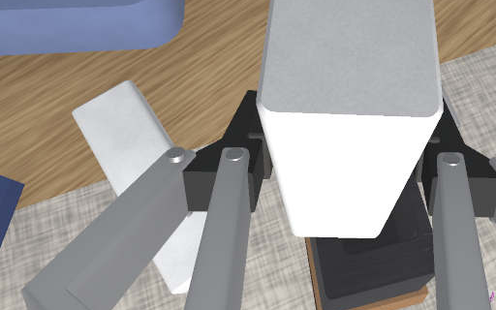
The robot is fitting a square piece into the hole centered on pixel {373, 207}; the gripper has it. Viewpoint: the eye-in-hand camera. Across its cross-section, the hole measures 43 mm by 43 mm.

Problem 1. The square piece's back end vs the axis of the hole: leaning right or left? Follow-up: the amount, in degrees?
0 deg
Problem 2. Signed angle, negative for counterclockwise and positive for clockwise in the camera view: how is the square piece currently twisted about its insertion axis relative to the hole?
14°
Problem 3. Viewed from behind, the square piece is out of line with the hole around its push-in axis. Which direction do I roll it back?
Counterclockwise
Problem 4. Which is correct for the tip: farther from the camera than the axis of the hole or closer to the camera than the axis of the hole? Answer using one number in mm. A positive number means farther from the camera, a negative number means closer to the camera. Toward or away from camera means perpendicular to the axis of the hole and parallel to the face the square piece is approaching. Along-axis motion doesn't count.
-15.2
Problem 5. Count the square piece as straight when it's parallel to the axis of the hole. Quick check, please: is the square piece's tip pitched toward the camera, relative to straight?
No
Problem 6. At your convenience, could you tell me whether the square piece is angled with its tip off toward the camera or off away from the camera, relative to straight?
Away
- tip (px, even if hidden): (337, 191)
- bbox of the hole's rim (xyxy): [330, 165, 419, 254]
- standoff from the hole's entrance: 52.8 mm
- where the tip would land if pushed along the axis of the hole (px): (332, 222)
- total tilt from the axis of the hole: 4 deg
